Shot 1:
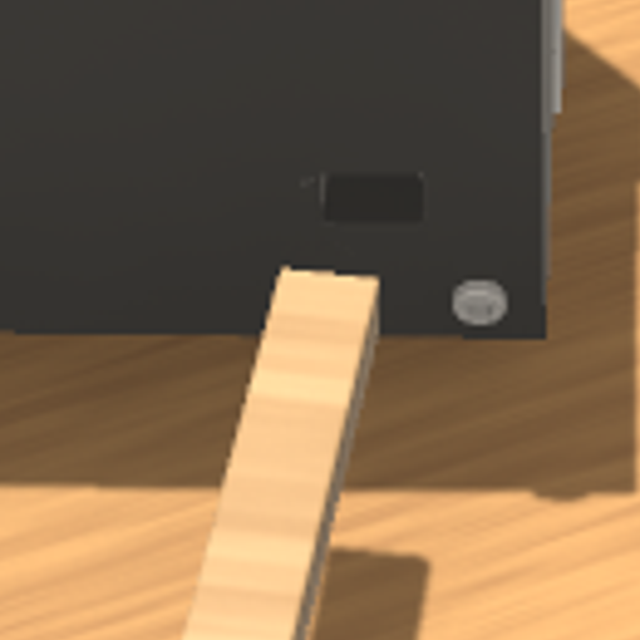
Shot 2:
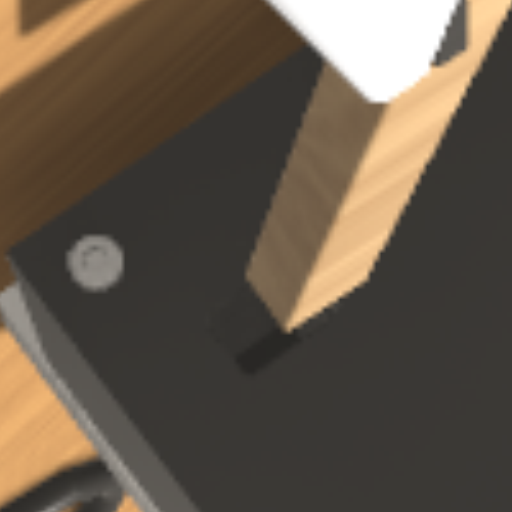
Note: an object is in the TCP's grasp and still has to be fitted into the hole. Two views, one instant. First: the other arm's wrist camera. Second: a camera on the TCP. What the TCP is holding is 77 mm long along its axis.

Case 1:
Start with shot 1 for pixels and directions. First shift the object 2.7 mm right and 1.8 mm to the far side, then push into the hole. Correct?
No. Swing the object's rear end 7° right and 4° to the far side, pivoting on its tip. Then make that move, and slide it straight in.
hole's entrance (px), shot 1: (371, 201)
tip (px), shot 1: (330, 296)
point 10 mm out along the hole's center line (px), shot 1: (364, 295)
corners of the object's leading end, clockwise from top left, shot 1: (280, 266), (380, 277), (380, 326), (282, 315)
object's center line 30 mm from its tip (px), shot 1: (256, 590)
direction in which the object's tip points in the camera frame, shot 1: [0.12, -0.63, 0.77]
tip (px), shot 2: (305, 277)
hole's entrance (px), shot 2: (266, 318)
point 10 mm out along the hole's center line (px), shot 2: (264, 282)
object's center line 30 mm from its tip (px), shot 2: (367, 141)
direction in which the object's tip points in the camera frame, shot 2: [-0.21, 0.39, 0.90]
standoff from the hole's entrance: 11.8 mm
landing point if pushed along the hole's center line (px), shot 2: (305, 320)
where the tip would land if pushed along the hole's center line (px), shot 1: (340, 184)
